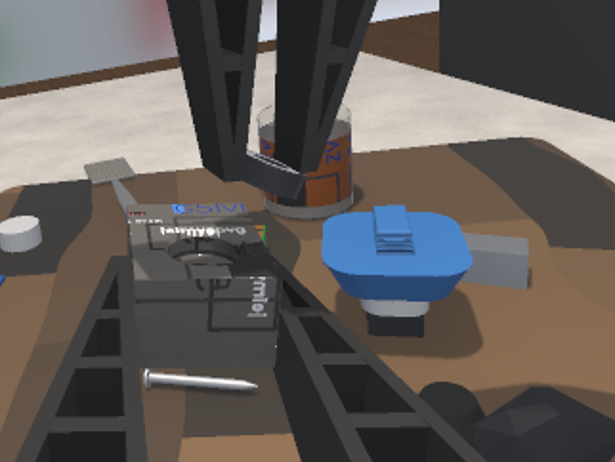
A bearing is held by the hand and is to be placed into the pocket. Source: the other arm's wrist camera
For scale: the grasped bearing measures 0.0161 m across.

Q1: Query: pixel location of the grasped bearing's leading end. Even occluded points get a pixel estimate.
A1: (261,184)
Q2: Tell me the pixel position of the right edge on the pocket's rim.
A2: (241,250)
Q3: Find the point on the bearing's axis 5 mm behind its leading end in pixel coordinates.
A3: (270,164)
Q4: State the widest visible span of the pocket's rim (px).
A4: 73 px
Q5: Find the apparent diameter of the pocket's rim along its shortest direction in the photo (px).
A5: 32 px
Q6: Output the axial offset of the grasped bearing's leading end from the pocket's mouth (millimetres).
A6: 13.4 mm
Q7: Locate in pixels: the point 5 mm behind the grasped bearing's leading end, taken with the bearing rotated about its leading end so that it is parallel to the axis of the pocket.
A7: (263,163)
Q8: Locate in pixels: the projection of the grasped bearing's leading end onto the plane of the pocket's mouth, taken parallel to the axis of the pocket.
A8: (258,238)
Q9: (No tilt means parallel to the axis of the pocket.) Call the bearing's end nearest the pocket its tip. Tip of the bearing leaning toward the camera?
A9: Yes
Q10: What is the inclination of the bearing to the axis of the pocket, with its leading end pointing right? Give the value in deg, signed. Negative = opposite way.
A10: -19
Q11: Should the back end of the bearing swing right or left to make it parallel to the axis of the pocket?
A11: left
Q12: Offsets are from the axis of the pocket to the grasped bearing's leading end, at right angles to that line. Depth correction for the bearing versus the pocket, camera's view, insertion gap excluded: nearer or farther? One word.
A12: nearer
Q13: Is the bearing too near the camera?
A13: No
